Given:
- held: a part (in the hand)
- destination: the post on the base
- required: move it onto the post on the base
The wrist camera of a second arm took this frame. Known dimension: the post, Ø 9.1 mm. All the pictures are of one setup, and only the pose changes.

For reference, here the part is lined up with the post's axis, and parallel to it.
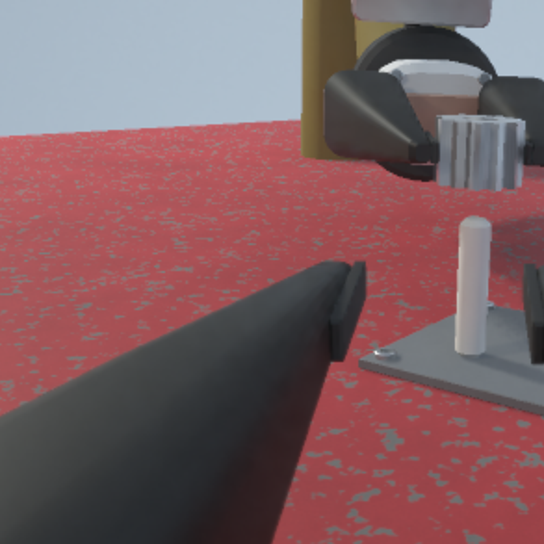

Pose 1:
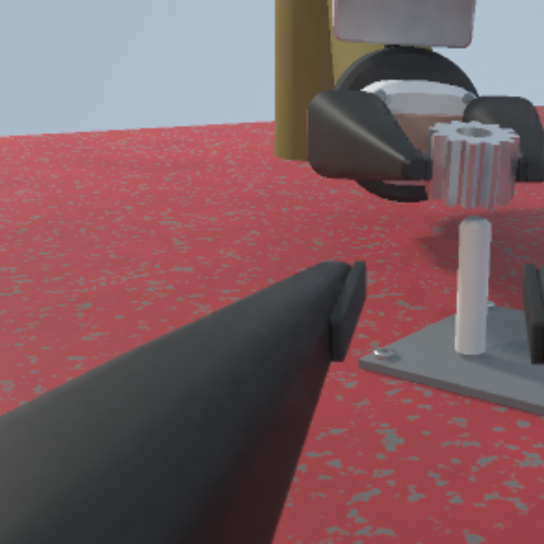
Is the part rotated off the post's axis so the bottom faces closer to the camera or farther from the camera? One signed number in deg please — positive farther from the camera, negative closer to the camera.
8

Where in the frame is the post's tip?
(476, 218)

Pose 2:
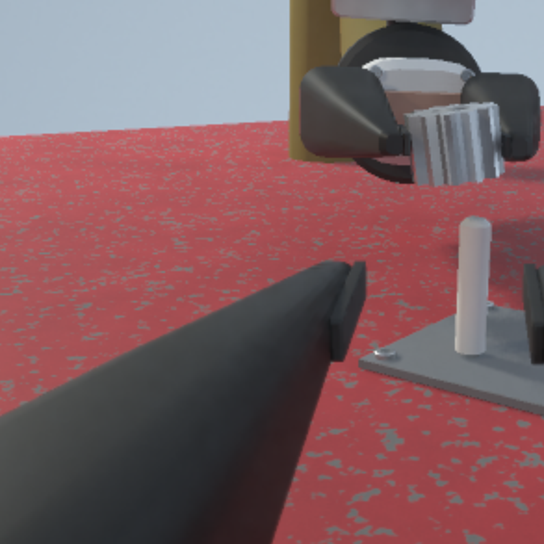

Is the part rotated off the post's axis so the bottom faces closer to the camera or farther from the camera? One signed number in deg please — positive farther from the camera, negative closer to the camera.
1

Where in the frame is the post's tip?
(476, 218)

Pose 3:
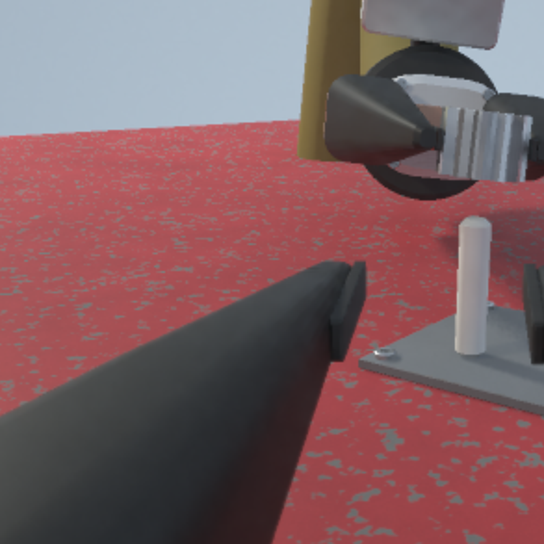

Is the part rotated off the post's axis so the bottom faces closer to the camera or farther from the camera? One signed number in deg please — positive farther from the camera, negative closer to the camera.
-4

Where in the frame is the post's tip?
(476, 218)

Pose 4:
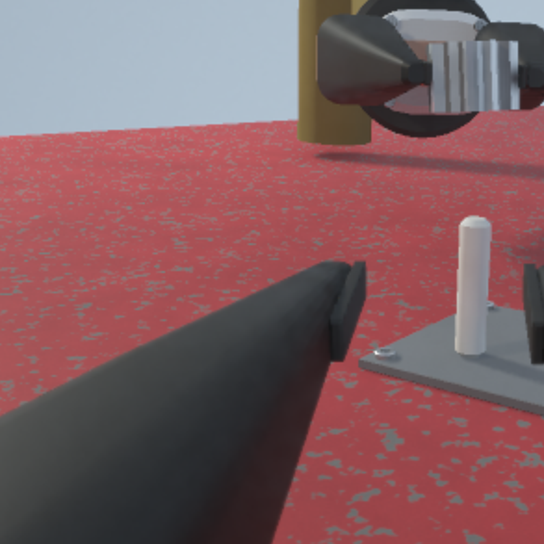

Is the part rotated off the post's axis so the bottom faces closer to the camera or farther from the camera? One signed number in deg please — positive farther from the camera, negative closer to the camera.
-4

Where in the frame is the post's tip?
(476, 218)

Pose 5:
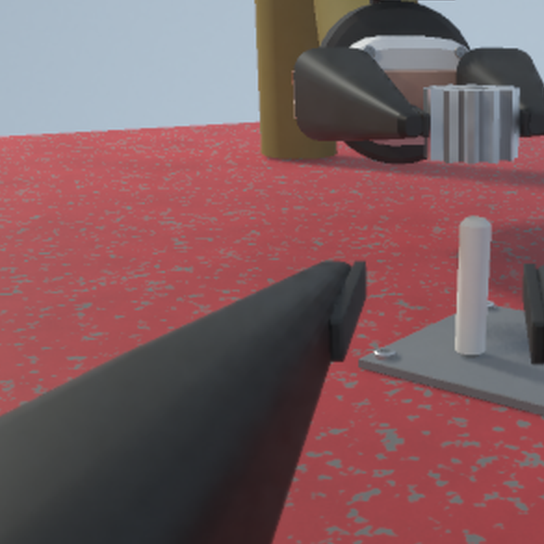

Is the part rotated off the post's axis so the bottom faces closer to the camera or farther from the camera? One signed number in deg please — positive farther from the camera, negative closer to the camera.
1

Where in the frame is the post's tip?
(476, 218)

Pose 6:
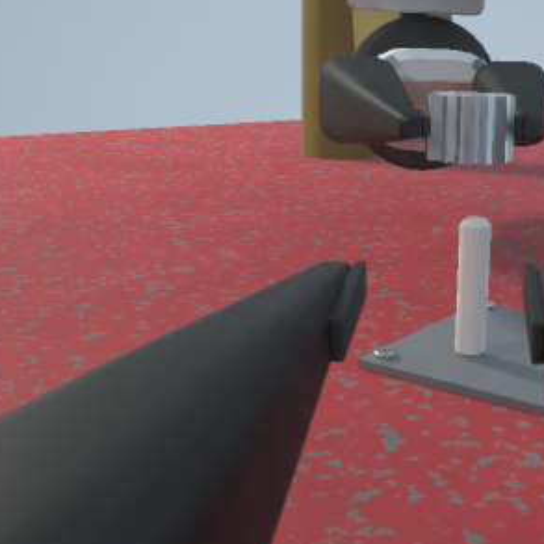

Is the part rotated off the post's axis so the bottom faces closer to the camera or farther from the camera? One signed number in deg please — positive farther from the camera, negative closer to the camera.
-1

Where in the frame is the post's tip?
(476, 218)

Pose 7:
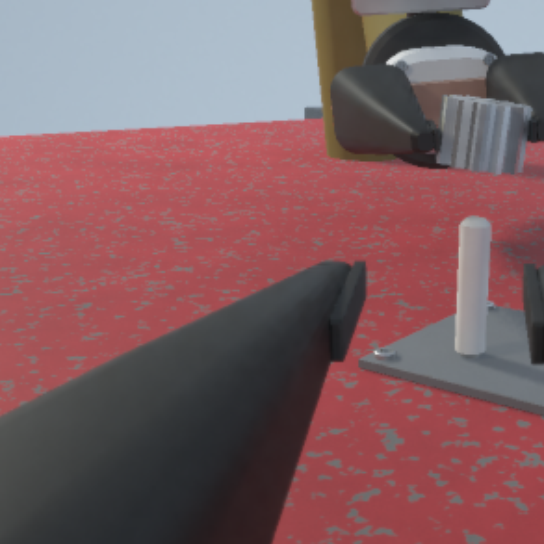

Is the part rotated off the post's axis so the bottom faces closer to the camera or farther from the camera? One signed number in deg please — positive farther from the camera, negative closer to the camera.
0

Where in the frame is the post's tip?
(476, 218)
